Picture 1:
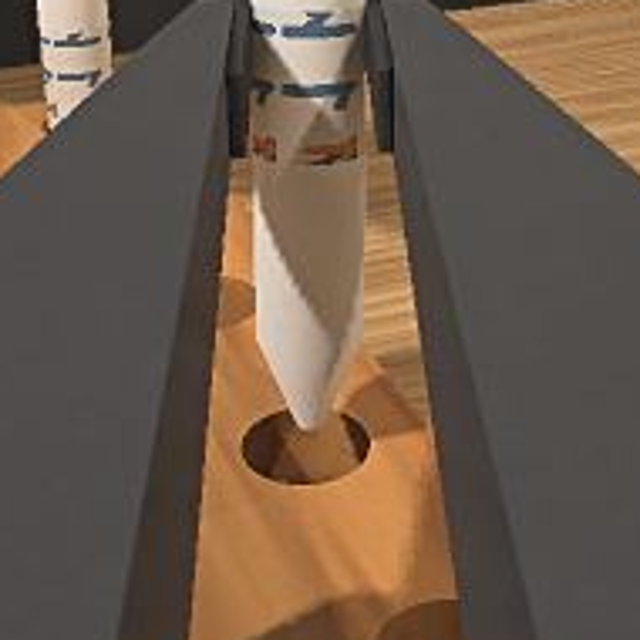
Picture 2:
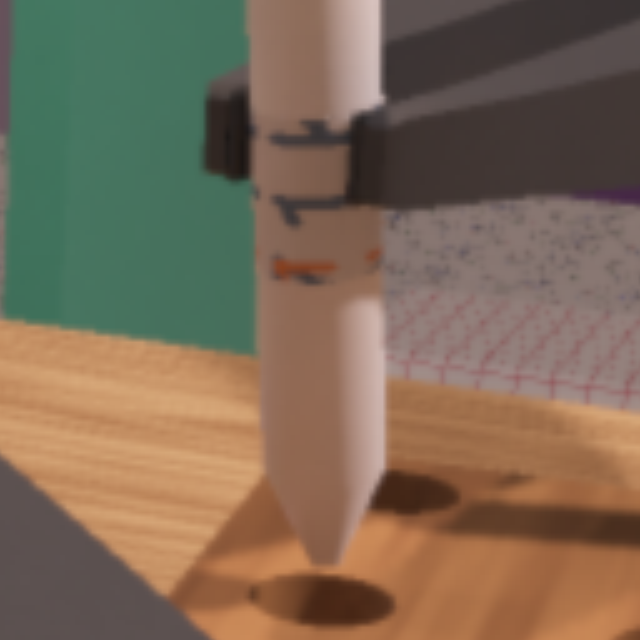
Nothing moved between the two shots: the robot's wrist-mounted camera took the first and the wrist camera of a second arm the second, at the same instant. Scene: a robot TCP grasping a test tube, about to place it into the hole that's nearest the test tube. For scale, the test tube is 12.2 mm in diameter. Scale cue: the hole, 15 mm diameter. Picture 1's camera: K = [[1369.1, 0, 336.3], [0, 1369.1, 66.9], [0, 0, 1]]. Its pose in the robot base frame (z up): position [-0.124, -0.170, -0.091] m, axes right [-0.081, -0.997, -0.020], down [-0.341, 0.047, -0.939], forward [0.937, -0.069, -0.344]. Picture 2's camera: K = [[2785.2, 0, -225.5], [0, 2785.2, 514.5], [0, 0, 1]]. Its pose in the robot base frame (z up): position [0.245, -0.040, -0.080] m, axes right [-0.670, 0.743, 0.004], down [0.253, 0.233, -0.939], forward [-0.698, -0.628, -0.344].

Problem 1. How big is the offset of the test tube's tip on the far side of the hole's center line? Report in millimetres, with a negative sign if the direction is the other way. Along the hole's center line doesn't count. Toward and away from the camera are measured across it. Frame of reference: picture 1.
-1.1

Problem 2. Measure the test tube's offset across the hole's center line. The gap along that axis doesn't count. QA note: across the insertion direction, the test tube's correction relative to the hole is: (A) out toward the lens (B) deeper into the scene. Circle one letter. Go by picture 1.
B
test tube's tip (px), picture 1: (310, 423)

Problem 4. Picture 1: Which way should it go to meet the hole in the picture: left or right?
Left

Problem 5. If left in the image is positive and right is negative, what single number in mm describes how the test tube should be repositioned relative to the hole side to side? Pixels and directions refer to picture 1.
+0.6 mm
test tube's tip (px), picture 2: (325, 562)
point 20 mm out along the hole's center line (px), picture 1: (300, 292)
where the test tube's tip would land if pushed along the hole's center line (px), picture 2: (322, 595)
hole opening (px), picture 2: (321, 599)
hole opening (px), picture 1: (305, 444)
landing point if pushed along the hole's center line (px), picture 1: (311, 450)

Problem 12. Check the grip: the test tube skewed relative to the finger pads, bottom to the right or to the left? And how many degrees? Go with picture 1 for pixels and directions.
left, 1 degree

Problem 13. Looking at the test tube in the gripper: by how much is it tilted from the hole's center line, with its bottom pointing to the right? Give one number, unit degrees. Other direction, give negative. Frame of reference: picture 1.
-1
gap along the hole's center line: 3.6 mm
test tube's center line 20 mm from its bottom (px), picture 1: (309, 258)

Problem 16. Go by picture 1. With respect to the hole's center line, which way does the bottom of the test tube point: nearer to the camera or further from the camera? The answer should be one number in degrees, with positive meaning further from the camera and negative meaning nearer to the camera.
-7

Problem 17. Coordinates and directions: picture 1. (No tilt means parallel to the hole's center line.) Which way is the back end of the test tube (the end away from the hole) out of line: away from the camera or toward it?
Away from the camera
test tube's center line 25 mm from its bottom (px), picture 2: (320, 334)
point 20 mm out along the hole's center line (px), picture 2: (336, 414)

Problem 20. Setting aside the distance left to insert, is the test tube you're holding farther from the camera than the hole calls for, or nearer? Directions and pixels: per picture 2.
Farther

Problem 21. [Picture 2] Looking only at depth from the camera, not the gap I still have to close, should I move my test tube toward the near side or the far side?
Toward the near side.
